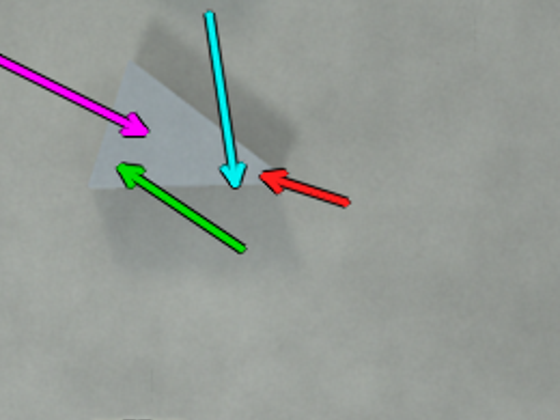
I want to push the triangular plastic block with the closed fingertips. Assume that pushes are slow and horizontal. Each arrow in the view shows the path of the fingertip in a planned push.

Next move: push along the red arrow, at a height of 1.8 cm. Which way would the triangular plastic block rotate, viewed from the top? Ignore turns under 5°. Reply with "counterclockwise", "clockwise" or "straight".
straight
